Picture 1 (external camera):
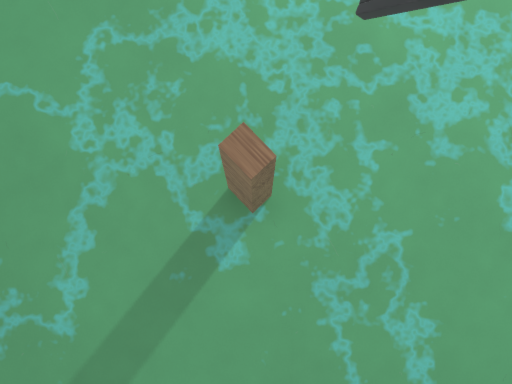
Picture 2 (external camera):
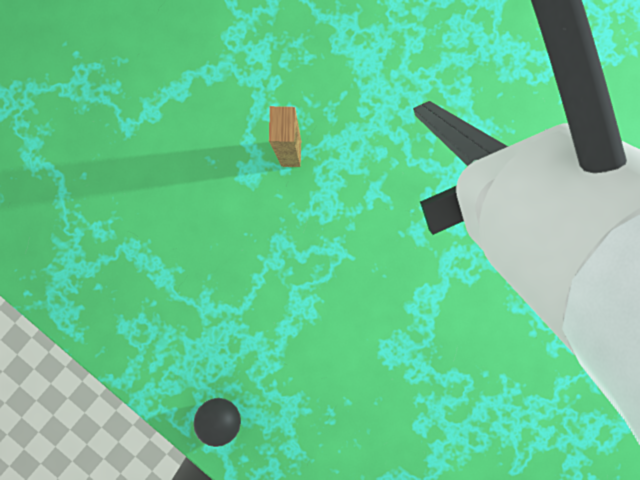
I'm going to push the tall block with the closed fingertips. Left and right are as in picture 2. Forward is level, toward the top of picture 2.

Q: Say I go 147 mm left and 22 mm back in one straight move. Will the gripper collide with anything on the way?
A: Yes.
